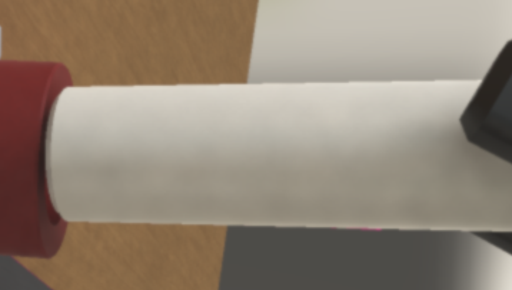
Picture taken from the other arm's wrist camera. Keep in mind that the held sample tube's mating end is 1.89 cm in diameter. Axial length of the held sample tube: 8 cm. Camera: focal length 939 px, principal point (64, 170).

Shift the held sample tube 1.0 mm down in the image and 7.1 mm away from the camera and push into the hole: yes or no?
No. Swing the held sample tube's tail end 3° down in the image and 5° away from the camera, pivoting on its tip. Then make that move, and slide it straight in.
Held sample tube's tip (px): (62, 154)
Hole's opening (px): (59, 161)
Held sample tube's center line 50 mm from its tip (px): (441, 155)
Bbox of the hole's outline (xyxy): [44, 96, 71, 225]
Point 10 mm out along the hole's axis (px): (125, 165)
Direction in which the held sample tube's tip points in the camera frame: [-0.96, -0.01, 0.27]
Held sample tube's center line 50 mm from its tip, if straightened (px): (435, 176)
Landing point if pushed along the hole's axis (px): (49, 153)
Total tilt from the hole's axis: 5°
